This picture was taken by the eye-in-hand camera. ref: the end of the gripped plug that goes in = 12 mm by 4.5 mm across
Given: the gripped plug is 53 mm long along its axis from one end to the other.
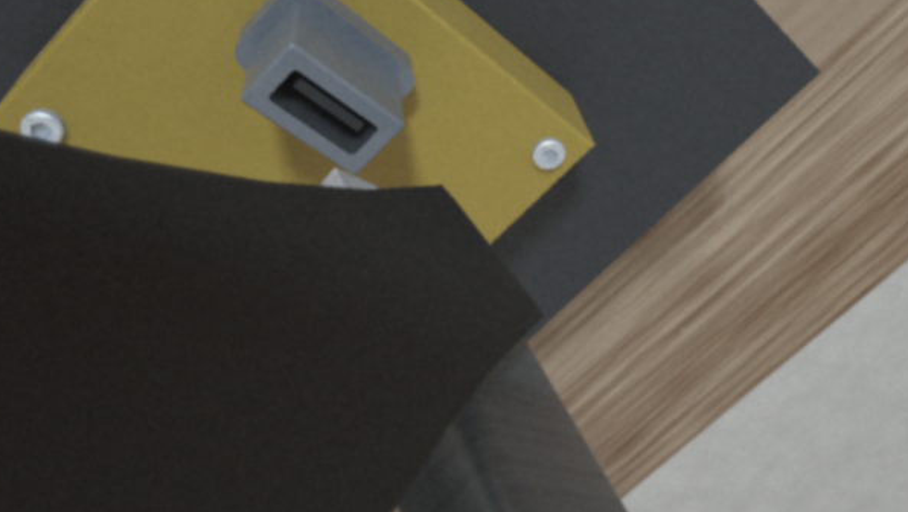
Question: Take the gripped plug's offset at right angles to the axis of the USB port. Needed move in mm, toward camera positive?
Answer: 3.9 mm
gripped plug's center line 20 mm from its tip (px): (427, 329)
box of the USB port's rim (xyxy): [266, 68, 380, 156]
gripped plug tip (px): (363, 200)
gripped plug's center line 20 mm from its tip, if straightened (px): (366, 321)

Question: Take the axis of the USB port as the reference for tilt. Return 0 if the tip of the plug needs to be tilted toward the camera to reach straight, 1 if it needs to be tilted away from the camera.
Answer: 1

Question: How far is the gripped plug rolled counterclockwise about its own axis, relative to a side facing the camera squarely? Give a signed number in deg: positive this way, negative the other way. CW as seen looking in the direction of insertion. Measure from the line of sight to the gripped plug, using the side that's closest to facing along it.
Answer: 31
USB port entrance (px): (324, 113)

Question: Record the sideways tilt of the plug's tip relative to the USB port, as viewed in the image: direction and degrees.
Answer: Left, 17°
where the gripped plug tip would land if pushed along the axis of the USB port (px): (362, 142)
